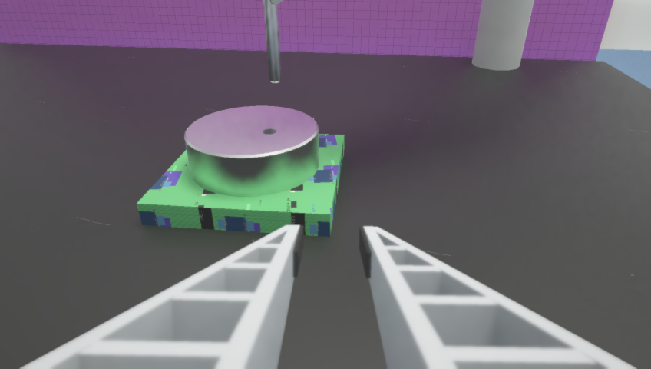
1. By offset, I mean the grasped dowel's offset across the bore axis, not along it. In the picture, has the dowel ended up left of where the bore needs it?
No
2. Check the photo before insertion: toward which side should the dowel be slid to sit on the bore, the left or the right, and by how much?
The left, 6.4 mm
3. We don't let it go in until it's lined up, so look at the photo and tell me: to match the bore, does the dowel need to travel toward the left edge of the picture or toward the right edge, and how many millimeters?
Toward the left edge, 6.4 mm
